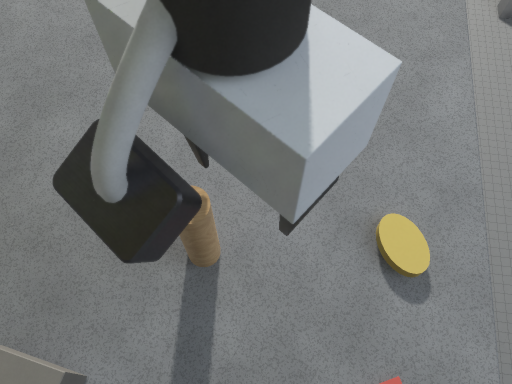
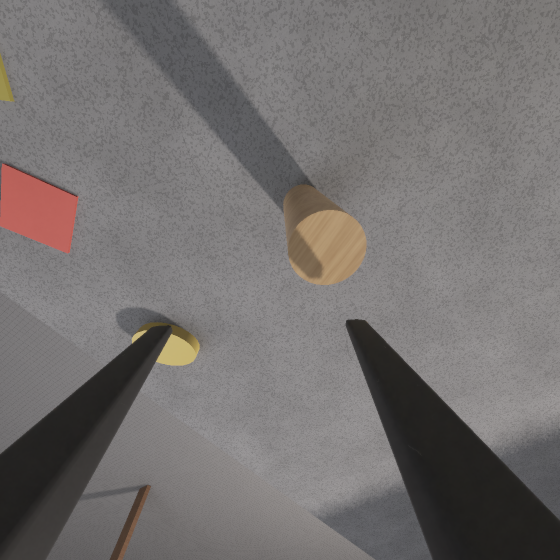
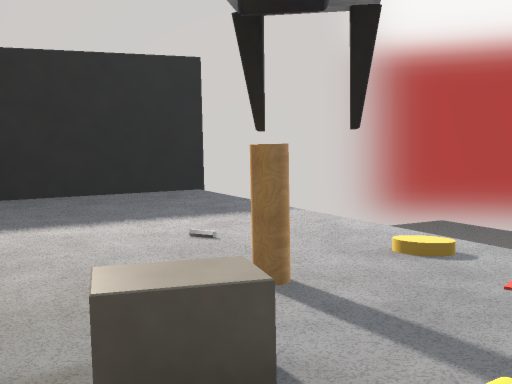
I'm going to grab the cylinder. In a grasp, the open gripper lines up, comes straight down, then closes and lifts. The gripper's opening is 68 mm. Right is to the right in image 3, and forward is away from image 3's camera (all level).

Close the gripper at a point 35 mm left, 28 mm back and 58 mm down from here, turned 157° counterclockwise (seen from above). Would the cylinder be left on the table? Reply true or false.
false
